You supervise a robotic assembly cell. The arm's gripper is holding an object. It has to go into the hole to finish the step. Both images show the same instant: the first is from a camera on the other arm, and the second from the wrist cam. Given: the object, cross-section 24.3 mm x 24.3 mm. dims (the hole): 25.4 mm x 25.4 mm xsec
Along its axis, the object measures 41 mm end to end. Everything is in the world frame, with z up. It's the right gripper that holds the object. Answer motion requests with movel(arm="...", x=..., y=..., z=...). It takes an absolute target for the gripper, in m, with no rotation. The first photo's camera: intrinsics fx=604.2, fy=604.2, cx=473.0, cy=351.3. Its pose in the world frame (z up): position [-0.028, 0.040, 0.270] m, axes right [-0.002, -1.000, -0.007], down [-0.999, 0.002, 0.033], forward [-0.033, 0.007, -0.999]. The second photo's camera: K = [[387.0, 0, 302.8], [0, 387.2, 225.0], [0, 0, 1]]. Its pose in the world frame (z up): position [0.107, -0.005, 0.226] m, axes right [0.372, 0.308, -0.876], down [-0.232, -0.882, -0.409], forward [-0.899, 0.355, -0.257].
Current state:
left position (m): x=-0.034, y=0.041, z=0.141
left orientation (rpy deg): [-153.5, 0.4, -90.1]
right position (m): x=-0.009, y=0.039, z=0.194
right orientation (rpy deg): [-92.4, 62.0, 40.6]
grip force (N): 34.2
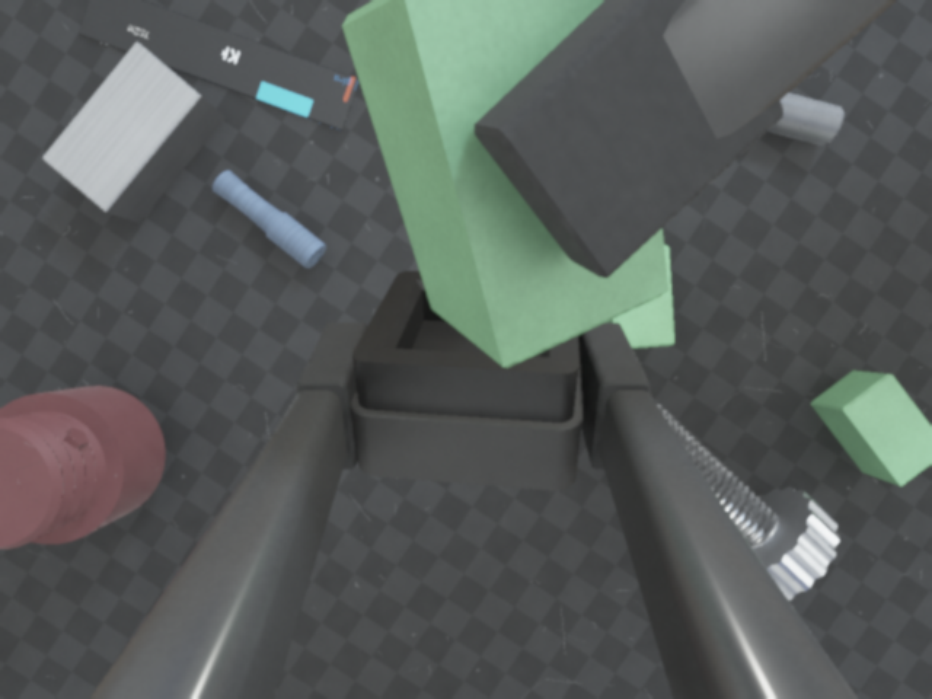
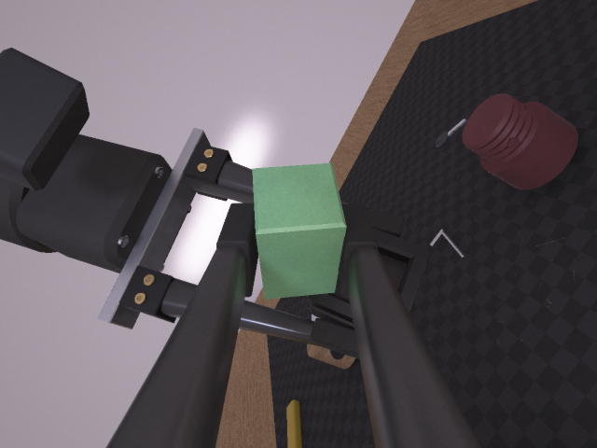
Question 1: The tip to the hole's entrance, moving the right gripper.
movel(arm="right", x=-0.009, y=0.048, z=0.165)
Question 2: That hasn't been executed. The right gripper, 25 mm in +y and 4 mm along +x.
movel(arm="right", x=-0.005, y=0.064, z=0.194)
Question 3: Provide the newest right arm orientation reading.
[-92.4, 62.0, 40.6]
